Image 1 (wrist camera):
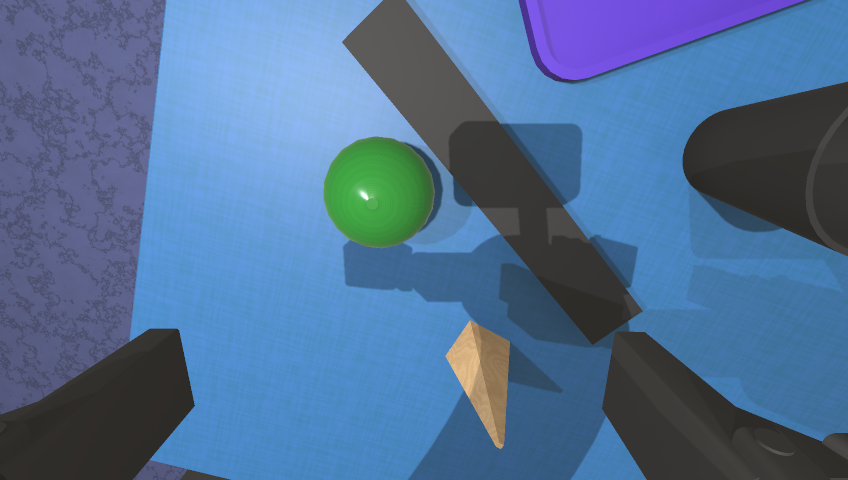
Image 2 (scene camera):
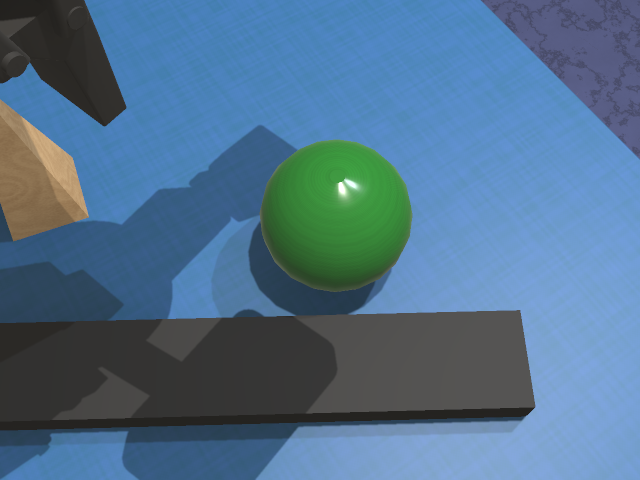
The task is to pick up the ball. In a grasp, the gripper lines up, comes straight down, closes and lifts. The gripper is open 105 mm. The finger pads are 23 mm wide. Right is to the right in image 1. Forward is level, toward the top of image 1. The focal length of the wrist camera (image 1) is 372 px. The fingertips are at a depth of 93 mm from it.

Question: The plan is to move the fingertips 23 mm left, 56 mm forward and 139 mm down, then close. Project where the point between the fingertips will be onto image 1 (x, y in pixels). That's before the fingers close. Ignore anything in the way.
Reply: (373, 132)

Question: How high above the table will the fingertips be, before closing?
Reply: 46 mm

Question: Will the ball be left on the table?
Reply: Yes

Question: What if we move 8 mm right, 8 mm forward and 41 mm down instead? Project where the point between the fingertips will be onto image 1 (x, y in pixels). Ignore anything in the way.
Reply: (428, 277)

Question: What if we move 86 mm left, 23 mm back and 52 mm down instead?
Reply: (194, 338)

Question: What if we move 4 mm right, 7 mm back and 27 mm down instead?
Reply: (415, 336)
